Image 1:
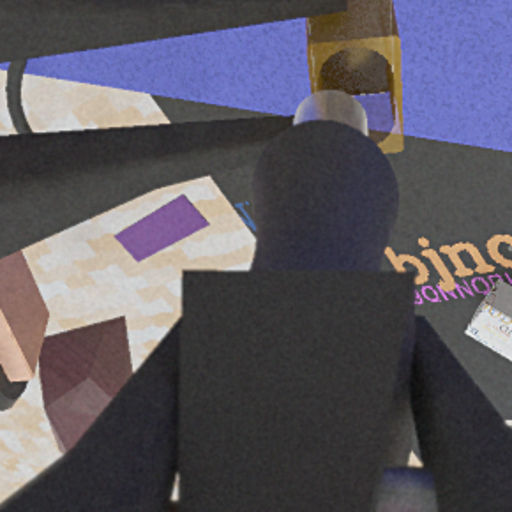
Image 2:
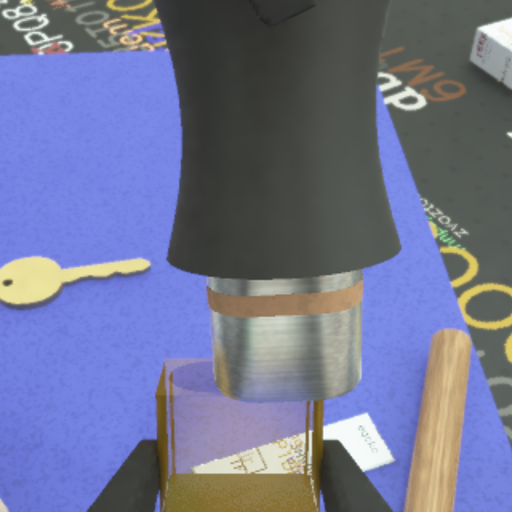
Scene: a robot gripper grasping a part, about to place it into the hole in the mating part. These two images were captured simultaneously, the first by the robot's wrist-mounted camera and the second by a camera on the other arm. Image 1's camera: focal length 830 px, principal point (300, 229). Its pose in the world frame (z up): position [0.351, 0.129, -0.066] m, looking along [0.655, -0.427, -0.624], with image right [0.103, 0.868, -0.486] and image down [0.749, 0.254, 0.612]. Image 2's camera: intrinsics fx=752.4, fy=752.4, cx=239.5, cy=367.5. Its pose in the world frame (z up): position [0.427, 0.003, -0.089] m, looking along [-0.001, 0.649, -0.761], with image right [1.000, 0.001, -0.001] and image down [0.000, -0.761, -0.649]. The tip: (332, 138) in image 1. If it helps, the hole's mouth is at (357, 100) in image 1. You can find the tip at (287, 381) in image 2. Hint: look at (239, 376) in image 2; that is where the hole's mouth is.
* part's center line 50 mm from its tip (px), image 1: (307, 349)
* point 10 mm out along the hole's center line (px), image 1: (360, 134)
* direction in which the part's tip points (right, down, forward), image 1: [0.09, -0.62, 0.78]
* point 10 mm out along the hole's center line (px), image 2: (239, 308)
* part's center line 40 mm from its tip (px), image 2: (276, 65)
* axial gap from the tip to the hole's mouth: 1.0 mm
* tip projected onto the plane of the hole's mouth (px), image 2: (287, 388)
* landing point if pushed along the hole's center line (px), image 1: (332, 135)
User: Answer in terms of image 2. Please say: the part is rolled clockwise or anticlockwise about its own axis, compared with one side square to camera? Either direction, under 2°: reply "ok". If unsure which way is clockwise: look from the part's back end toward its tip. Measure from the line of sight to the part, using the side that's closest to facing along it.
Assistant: ok
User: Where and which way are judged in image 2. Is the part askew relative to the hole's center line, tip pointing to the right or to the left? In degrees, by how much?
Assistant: right, 3°
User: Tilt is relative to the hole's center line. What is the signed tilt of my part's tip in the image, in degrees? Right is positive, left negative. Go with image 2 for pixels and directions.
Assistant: 3°
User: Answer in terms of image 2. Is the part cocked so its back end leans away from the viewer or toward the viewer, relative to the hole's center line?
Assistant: toward
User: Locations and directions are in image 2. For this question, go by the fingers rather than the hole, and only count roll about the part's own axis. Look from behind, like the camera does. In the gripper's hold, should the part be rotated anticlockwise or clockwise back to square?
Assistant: It should be rotated clockwise by 5 degrees.
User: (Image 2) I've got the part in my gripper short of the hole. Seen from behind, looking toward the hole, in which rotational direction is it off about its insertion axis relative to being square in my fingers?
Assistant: Counter-clockwise
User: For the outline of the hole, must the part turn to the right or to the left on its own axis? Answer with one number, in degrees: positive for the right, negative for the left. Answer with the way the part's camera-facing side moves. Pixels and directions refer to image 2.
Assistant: 2
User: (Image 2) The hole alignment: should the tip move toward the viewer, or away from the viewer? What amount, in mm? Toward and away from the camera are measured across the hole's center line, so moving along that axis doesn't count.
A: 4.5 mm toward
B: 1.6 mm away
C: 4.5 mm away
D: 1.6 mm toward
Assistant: C
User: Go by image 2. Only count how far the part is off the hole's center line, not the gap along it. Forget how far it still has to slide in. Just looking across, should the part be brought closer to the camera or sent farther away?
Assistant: farther away
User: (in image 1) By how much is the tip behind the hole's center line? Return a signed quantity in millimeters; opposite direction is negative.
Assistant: 6.5
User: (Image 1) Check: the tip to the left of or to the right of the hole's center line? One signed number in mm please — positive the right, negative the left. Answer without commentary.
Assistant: -4.7
